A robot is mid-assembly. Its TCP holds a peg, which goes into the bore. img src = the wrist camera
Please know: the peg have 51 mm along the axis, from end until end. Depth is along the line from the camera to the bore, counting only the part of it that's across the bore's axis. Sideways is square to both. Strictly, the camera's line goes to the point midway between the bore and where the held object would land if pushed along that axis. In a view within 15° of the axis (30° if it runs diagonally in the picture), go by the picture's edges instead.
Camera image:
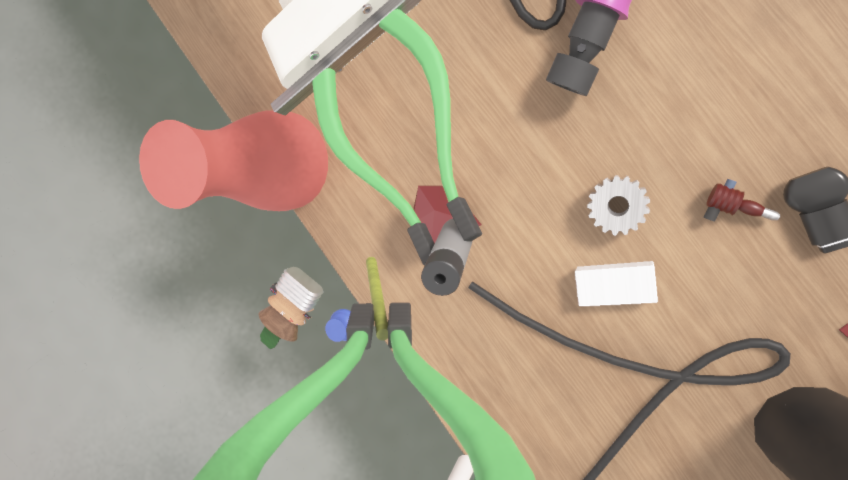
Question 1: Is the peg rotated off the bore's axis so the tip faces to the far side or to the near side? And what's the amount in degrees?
10 deg to the far side

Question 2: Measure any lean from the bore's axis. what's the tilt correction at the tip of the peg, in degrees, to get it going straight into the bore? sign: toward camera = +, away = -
+10°

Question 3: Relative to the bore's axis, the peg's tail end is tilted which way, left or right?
right

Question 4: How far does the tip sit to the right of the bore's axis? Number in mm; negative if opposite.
-26.3

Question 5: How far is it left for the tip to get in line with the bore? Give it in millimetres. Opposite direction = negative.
-26.3
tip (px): (371, 261)
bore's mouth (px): (440, 279)
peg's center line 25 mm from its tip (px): (376, 292)
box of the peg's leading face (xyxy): [365, 256, 376, 266]
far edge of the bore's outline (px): (437, 283)
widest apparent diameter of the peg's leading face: 11 px
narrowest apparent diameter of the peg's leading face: 9 px
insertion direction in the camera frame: [0.21, -0.40, 0.89]
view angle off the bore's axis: 30 deg

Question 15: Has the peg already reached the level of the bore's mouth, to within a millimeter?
yes
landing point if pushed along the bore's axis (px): (371, 260)
